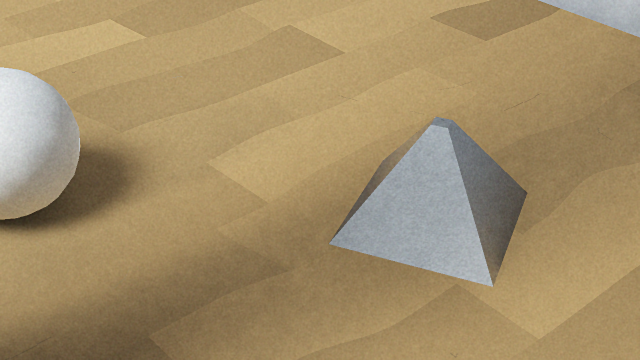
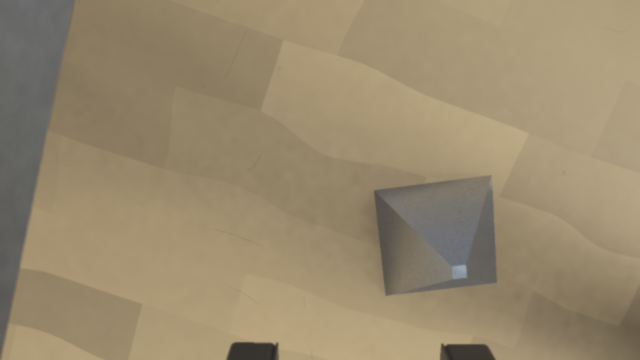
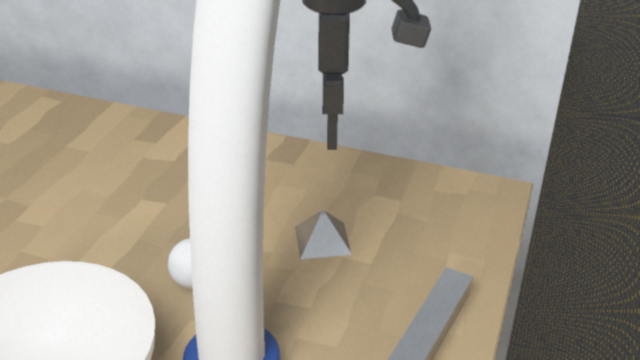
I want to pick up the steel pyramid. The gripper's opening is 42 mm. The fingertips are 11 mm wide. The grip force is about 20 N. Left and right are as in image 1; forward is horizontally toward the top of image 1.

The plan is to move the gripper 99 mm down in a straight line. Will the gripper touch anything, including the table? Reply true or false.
true
